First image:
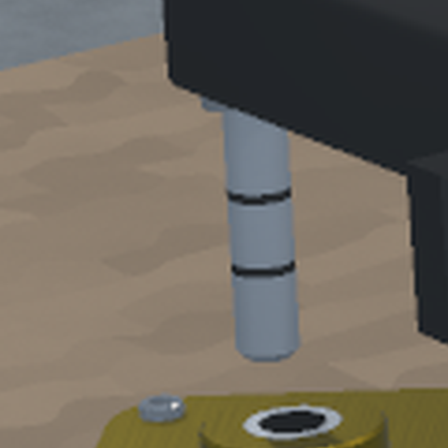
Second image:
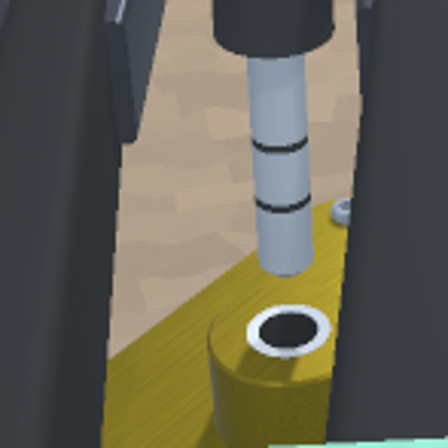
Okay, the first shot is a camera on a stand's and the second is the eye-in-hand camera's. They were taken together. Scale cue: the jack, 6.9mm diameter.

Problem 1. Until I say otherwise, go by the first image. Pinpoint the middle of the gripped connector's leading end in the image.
(268, 355)
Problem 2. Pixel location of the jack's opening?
(292, 422)
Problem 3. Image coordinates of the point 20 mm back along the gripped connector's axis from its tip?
(257, 161)
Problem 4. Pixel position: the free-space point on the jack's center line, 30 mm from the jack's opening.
(269, 131)
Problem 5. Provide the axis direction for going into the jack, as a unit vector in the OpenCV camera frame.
[0.07, 0.95, 0.29]
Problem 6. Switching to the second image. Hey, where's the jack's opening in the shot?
(288, 330)
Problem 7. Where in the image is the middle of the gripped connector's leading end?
(286, 265)
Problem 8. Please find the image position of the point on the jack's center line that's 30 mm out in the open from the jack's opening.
(269, 96)
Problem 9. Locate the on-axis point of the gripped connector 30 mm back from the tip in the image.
(274, 30)
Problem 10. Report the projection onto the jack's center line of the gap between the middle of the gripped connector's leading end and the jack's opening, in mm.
6 mm
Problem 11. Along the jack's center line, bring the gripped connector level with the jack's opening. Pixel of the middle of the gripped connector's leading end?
(290, 309)
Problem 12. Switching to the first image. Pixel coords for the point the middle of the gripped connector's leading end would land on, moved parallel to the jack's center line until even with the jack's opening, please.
(273, 412)
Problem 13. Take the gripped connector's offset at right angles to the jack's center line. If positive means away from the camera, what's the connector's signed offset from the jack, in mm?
+3 mm
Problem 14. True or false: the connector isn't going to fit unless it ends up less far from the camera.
True
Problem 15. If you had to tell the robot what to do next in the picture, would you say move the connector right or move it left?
I'd say move it right.
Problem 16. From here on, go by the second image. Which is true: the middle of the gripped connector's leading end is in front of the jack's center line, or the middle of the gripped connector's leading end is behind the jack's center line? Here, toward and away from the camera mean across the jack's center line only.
Behind
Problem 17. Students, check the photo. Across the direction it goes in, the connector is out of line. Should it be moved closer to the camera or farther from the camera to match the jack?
Closer
